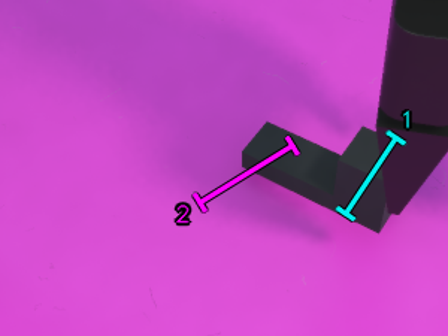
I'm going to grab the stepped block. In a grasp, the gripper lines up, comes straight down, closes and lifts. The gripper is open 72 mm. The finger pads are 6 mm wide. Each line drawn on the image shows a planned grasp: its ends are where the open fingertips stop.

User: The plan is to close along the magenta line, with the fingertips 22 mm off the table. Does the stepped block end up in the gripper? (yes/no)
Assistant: no
